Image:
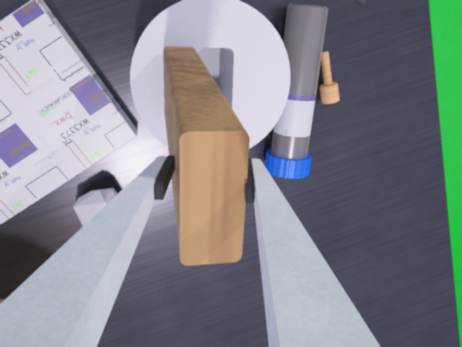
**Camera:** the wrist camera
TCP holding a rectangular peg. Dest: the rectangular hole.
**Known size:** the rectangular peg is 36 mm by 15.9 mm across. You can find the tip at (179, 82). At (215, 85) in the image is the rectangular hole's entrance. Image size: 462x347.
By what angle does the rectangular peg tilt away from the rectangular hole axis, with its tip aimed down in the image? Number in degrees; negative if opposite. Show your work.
Tip at (179, 82)
50 mm back along its center line: (187, 110)
If it were straight, that would be at (187, 100)
The difference has a component of 10.3 px down in the image
At about 2.47 px/mm, that's 10.3 / 2.47 = 4.2 mm
Its rear end leans asin(4.2 / 50) = 5° that way, so its tip points up in the image
Final answer: -5

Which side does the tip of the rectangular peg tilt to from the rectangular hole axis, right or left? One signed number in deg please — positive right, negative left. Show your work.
Tip at (179, 82)
50 mm back along its center line: (187, 110)
If it were straight, that would be at (187, 100)
The difference has a component of 0.8 px left
At about 2.49 px/mm, that's 0.8 / 2.49 = 0.3 mm
Its rear end leans asin(0.3 / 50) = 0° that way
Final answer: 0

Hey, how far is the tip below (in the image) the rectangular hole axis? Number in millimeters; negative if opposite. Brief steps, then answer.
Tip at (179, 82), rectangular hole at (215, 85)
Gap along the axis ≈ 2.9 mm
Pushed straight in, it lands at (179, 82)
Its miss has a component of 4.5 px up in the image
Scale that way ≈ 1.94 px/mm
Offset = 4.5 / 1.94 = 2.3 mm
Final answer: -2.3

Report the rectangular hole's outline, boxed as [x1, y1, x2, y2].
[198, 47, 234, 121]

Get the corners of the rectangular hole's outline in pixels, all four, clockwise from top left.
(198, 47), (234, 48), (231, 121), (198, 121)

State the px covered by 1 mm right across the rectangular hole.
1.9

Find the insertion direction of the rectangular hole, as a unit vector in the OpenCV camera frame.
[-0.19, -0.33, 0.92]
